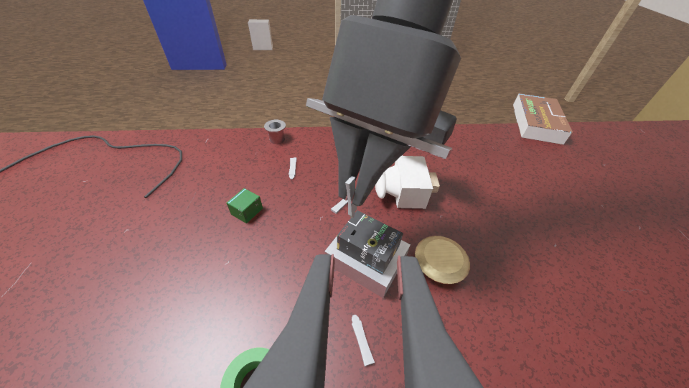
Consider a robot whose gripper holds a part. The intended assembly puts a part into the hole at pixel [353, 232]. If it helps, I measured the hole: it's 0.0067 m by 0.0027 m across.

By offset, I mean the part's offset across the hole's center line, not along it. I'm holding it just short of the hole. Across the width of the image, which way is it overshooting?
To the left.

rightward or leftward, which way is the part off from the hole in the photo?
leftward

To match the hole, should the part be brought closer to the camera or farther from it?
Farther

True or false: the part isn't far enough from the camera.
True

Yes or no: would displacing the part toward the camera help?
No

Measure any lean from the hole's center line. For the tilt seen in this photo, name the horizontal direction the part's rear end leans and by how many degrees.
Left, 6°

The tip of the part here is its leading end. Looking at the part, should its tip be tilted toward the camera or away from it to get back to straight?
away
